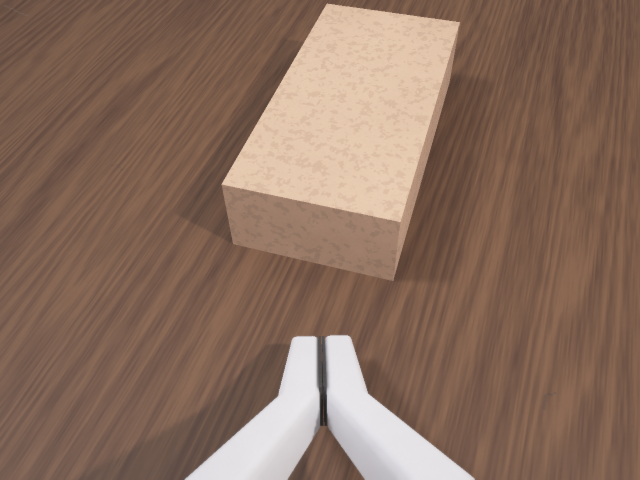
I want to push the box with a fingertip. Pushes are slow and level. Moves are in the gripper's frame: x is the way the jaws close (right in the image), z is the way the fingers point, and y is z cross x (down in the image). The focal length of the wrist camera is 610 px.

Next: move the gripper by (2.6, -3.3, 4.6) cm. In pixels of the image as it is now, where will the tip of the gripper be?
(397, 195)

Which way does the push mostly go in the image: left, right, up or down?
up

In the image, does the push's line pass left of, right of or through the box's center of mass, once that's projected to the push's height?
Right of it

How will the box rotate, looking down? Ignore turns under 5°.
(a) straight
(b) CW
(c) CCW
c

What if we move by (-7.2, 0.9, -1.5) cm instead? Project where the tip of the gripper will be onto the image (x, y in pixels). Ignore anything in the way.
(22, 422)

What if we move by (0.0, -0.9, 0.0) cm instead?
(320, 319)
